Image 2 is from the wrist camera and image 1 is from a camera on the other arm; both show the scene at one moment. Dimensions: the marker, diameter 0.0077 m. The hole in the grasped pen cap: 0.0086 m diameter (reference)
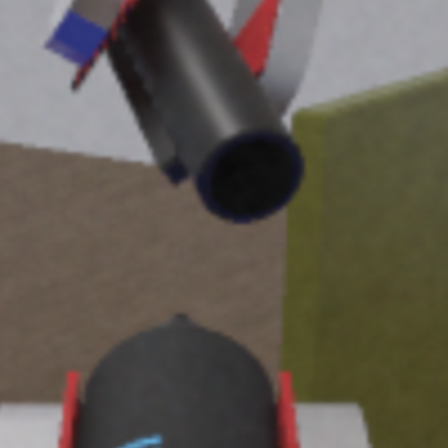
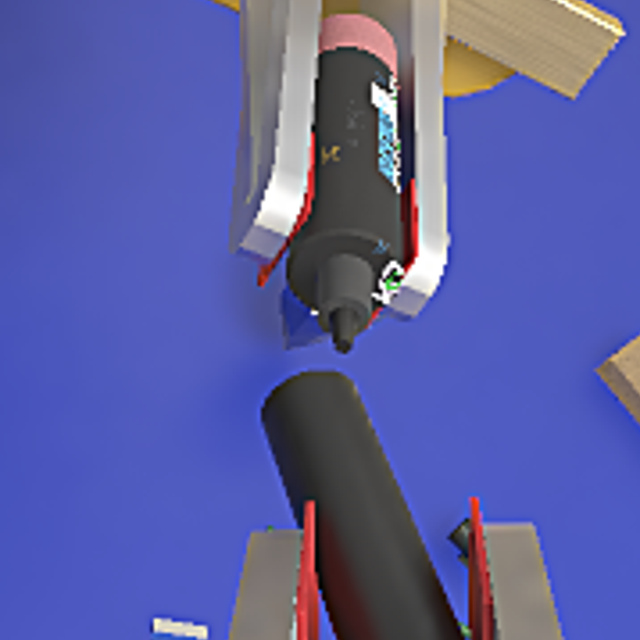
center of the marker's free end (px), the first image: (179, 325)
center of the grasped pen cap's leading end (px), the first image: (252, 177)
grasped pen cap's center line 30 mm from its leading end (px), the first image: (175, 38)
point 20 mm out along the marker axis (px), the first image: (179, 226)
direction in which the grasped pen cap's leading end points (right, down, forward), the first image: [0.27, 0.50, -0.82]
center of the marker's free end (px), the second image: (343, 346)
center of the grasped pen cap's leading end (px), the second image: (309, 405)
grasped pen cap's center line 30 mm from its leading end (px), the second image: (395, 628)
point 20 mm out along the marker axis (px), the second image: (341, 469)
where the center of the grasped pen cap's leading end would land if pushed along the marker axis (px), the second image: (314, 294)
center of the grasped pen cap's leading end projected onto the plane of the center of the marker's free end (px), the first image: (261, 263)
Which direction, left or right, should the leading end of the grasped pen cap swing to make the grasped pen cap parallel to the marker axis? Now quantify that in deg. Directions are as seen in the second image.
right, 17.0 deg
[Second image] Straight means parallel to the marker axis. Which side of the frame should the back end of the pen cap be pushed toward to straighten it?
Left
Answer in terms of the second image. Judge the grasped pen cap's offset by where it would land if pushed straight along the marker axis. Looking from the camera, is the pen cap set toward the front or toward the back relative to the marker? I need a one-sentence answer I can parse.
It is set toward the front.
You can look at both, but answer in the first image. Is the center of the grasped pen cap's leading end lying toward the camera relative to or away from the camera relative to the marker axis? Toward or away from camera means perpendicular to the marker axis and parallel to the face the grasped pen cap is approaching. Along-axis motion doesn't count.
toward
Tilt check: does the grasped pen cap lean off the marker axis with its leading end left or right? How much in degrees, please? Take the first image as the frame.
right, 14.1 deg
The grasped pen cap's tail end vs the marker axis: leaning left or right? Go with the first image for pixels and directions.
left
